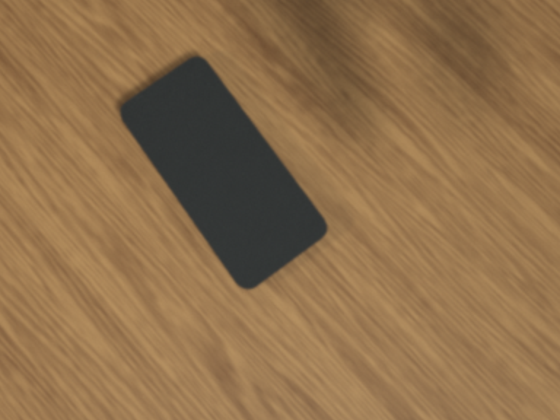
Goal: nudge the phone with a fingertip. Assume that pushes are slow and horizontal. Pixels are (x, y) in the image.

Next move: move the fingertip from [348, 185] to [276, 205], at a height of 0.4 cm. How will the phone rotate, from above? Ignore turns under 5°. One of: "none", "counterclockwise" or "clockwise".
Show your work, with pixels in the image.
In the image, it goes mostly left.
The center of mass is at [221, 169].
The push's line passes below the center of mass.
Pushing left, below the center of mass, turns it clockwise.
Answer: clockwise
